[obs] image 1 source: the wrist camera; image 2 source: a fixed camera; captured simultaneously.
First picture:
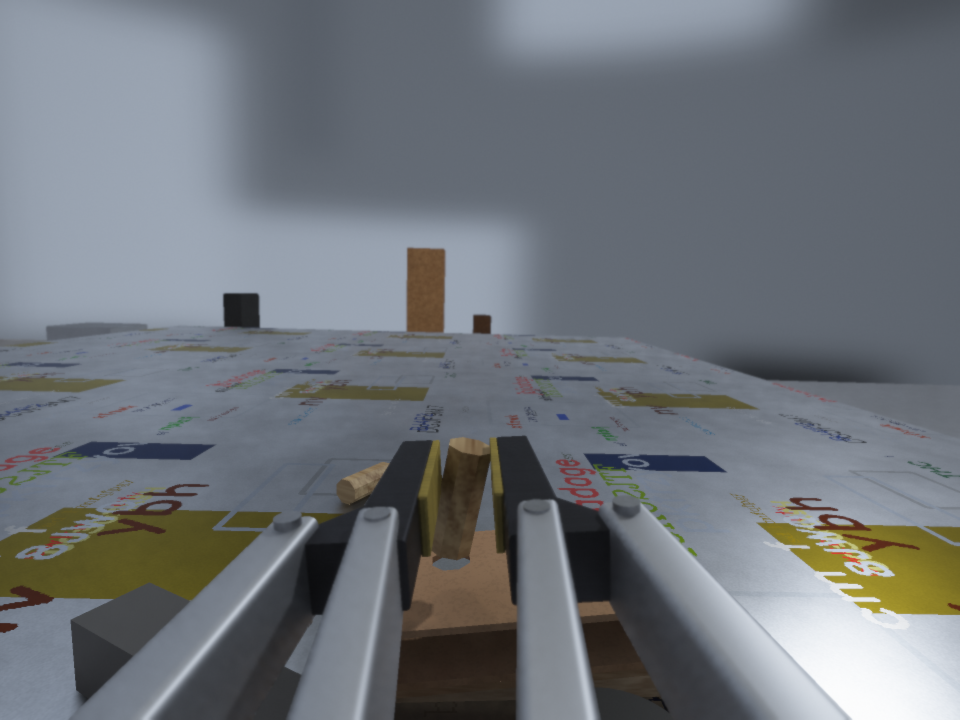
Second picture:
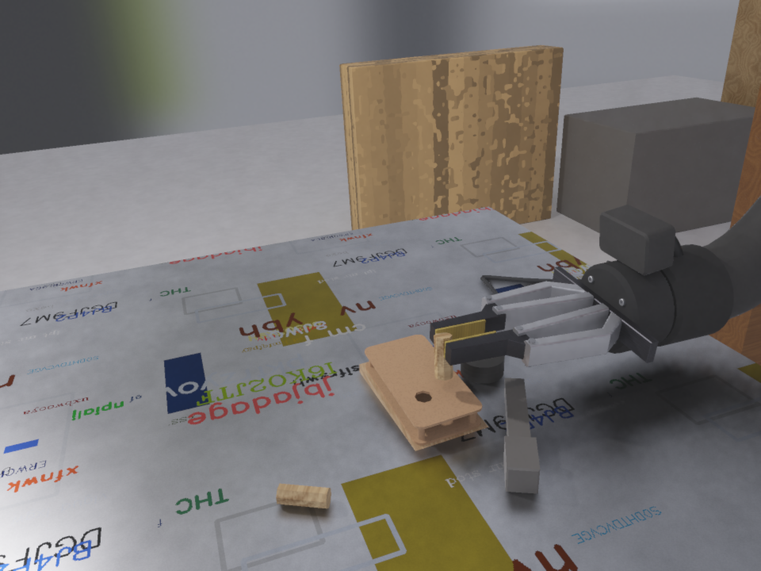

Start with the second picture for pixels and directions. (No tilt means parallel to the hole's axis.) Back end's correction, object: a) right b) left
a
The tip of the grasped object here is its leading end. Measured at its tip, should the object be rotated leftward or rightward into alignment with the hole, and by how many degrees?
Leftward, 3°
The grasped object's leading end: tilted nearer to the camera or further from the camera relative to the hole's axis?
nearer
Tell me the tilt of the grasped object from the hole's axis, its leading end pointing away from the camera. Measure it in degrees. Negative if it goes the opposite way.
-14
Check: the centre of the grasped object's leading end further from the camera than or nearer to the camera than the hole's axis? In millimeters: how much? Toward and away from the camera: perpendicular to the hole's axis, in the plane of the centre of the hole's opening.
further, 7.1 mm
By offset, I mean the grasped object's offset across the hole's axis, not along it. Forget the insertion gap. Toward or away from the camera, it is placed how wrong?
Too far away from the camera
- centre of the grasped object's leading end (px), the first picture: (449, 547)
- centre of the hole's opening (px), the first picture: (451, 559)
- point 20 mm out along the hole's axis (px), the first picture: (447, 496)
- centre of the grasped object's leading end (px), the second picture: (443, 376)
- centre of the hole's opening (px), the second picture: (423, 396)
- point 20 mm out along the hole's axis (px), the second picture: (424, 372)
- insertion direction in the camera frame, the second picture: [0.02, 0.87, 0.50]
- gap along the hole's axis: 11.8 mm
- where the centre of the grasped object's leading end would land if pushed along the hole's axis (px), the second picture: (443, 390)
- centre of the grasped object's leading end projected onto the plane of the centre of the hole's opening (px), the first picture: (451, 587)
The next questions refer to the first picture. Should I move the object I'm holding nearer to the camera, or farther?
I should move it farther.
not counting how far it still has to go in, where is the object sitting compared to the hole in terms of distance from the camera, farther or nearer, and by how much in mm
nearer, 14.8 mm
